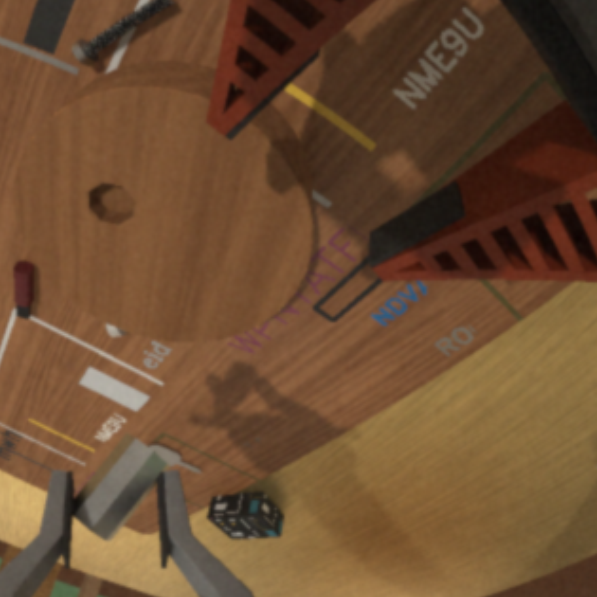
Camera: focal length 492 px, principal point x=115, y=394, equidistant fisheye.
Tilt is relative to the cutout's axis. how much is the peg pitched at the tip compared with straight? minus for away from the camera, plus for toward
+28°

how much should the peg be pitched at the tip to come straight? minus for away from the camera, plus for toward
-28°

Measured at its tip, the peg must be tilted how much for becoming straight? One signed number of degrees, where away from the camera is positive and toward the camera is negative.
+28°

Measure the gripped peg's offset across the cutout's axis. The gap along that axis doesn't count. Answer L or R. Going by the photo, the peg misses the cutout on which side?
R

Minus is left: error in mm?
43.2 mm

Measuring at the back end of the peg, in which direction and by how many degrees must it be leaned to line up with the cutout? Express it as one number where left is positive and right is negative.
-17°

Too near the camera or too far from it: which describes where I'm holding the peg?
Too far from it.
